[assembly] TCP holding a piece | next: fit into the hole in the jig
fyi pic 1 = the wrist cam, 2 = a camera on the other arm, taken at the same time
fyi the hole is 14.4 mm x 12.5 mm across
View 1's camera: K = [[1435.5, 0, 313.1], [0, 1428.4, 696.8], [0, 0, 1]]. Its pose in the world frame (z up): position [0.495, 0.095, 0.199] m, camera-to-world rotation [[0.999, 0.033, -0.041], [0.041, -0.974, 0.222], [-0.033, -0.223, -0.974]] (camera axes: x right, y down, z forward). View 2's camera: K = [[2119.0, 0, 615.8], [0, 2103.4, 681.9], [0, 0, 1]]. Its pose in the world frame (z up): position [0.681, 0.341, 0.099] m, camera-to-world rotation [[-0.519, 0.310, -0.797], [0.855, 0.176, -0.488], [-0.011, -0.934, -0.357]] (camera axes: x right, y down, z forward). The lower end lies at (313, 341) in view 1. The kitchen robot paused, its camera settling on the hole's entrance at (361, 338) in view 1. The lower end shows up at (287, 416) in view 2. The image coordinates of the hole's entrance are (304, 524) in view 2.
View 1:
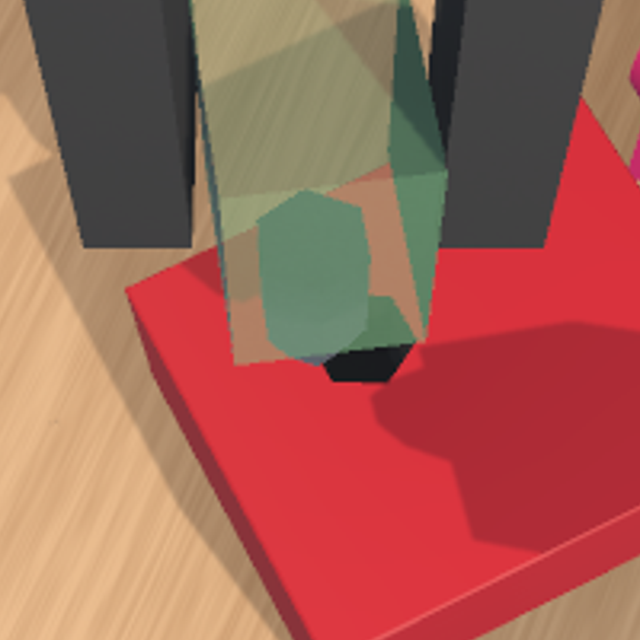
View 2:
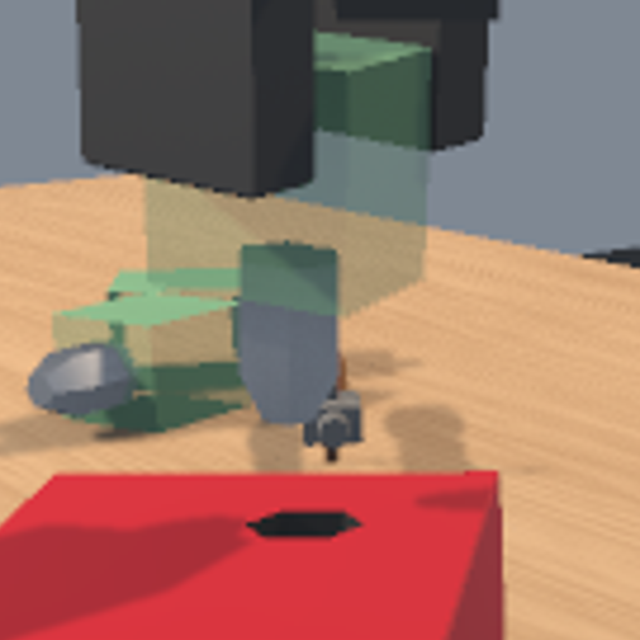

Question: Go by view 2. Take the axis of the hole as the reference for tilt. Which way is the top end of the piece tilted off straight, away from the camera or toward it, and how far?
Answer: Toward the camera, 5 degrees
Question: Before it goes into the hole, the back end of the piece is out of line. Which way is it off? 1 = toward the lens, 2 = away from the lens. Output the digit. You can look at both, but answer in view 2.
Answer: 1
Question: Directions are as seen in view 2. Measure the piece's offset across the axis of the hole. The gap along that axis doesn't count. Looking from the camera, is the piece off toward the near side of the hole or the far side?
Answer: Far side
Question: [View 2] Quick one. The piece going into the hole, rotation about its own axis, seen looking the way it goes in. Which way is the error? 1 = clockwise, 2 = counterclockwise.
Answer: 1
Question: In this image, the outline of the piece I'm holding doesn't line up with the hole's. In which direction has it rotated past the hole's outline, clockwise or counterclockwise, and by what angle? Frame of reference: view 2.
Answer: Clockwise, 19°.
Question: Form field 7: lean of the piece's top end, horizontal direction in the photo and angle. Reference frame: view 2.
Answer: Right, 4°
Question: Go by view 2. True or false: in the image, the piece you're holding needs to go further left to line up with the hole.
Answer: False
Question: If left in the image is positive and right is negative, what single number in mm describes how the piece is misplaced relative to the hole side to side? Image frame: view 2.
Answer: +1.2 mm
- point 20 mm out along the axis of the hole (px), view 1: (362, 258)
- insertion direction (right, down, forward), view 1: [0.03, 0.22, 0.97]
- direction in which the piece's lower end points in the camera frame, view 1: [0.00, 0.33, 0.94]
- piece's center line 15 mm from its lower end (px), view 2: (288, 296)
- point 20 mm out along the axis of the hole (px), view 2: (293, 360)
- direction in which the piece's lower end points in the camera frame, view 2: [-0.07, 0.90, 0.43]
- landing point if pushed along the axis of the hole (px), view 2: (293, 505)
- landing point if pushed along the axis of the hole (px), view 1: (316, 382)
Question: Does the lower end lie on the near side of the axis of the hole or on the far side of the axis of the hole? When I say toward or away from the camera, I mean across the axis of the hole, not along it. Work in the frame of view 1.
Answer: near side
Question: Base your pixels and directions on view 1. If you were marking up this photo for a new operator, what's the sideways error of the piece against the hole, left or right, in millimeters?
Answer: Left, 6.1 mm
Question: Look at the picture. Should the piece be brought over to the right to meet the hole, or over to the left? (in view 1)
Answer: right
